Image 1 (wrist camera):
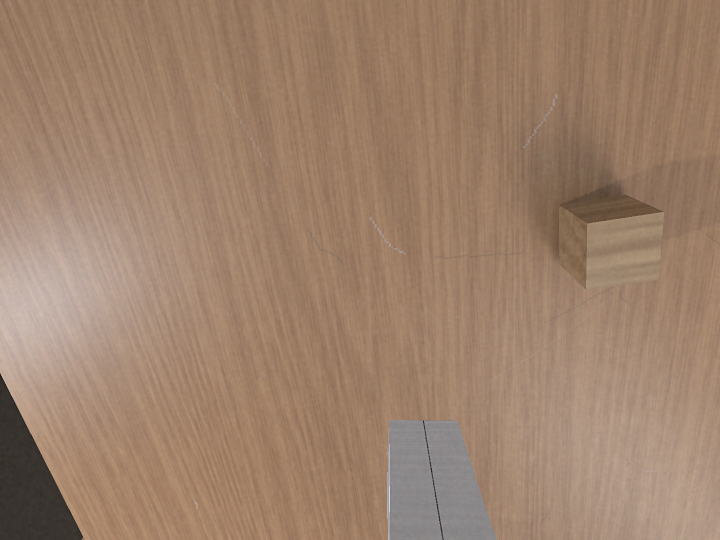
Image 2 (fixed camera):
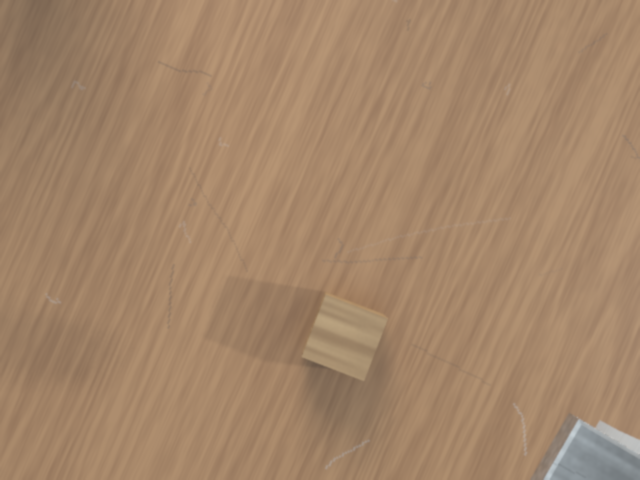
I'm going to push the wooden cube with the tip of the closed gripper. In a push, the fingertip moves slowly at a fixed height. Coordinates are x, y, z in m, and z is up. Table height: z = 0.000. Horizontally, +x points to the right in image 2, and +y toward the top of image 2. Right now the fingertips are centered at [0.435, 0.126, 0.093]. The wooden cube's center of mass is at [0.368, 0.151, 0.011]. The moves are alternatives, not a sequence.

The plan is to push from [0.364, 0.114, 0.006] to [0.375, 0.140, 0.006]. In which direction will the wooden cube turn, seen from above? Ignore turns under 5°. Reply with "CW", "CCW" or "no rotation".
CCW

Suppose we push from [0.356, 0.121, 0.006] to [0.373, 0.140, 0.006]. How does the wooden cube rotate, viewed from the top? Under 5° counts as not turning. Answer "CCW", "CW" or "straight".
CCW
